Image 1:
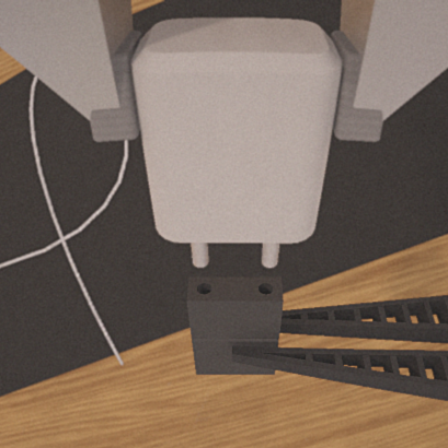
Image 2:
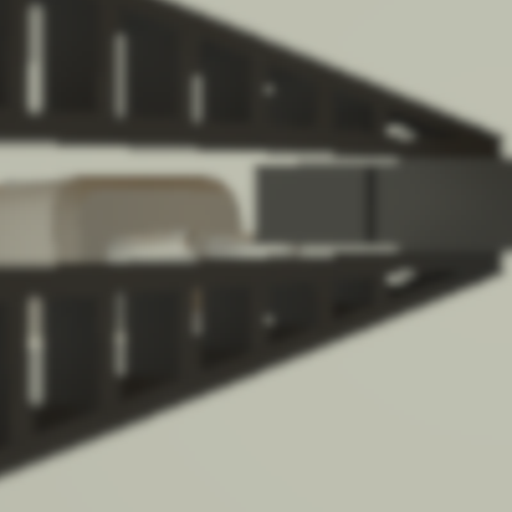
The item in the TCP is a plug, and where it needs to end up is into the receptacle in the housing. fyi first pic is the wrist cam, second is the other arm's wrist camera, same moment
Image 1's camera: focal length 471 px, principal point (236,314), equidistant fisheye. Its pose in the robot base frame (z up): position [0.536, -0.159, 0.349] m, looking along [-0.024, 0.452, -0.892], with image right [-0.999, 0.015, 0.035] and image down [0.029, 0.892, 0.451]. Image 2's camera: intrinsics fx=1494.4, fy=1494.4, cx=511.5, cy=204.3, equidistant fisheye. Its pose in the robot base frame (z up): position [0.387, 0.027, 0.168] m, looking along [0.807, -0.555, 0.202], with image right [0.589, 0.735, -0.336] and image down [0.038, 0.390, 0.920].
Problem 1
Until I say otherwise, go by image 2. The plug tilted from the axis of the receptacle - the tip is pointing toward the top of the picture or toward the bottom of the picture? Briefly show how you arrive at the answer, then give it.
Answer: Tip at (249,243)
30 mm back along its center line: (115,258)
If it were straight, that would be at (115,239)
The difference has a component of 18.3 px toward the bottom of the picture
At about 6.5 px/mm, that's 18.3 / 6.5 = 2.8 mm
Its rear end leans asin(2.8 / 30) = 5° that way, so its tip points toward the top of the picture
Answer: up
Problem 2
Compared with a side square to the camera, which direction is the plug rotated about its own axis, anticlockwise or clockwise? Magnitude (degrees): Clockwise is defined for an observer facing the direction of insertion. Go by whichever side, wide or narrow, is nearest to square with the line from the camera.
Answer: anticlockwise, 3 degrees
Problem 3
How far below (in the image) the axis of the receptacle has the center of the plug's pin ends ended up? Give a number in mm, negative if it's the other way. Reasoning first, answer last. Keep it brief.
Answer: Tip at (249,243), receptacle at (333,204)
Gap along the axis ≈ 16.2 mm
Pushed straight in, it lands at (333,245)
Its miss has a component of 40.5 px toward the bottom of the picture
Scale that way ≈ 7.54 px/mm
Offset = 40.5 / 7.54 = 5.4 mm
Answer: 5.4
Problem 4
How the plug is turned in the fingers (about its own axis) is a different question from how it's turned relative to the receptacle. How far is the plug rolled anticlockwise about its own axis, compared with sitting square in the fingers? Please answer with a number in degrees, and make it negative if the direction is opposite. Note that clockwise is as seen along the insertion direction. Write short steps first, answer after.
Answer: Across its tip, its midline runs from (248,228) to (250,258)
Square in the fingers, that would run from (248,228) to (250,258)
So it's rolled about 0°
Answer: 0
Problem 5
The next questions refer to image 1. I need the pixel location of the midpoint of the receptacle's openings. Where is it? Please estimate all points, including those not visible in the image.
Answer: (235,288)
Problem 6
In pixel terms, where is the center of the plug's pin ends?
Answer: (235,262)
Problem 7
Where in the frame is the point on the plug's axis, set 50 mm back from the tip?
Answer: (236,102)
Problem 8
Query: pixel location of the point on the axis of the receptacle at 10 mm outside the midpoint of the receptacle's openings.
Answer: (235,265)
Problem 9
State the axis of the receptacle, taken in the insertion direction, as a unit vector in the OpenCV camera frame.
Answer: [0.00, 0.64, 0.76]
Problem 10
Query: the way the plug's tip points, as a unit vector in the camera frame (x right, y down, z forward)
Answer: [-0.01, 0.57, 0.82]
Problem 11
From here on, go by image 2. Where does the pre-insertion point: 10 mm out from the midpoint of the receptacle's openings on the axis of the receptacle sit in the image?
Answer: (280,204)
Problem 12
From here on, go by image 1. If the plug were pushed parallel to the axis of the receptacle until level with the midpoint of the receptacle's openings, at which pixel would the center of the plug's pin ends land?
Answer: (235,301)
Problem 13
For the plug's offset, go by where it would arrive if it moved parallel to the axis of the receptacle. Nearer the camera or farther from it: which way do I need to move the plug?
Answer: Farther from it.
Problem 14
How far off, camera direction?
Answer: 5.4 mm too close to the camera.
